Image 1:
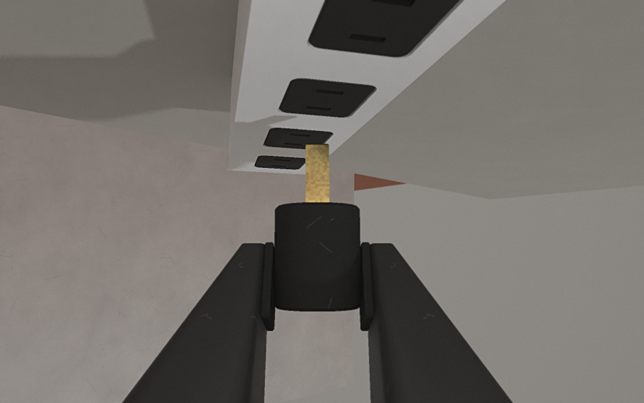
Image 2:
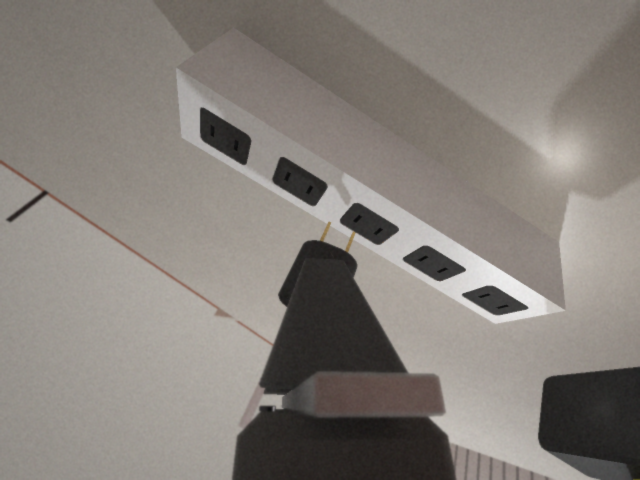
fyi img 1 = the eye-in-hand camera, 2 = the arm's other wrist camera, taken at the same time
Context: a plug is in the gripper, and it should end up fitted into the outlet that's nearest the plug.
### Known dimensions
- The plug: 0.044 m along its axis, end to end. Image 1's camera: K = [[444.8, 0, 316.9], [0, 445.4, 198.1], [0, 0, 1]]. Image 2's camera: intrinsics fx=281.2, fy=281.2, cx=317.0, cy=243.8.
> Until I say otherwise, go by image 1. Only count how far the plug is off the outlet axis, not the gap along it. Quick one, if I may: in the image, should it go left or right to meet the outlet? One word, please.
right
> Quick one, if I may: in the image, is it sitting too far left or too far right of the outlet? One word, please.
left
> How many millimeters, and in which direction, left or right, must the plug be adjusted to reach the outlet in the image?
2 mm, right
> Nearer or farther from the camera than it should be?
farther
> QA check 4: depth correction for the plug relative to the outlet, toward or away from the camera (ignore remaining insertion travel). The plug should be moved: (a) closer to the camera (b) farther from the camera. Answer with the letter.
a
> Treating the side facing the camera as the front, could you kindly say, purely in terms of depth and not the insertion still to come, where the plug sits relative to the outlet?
Behind it
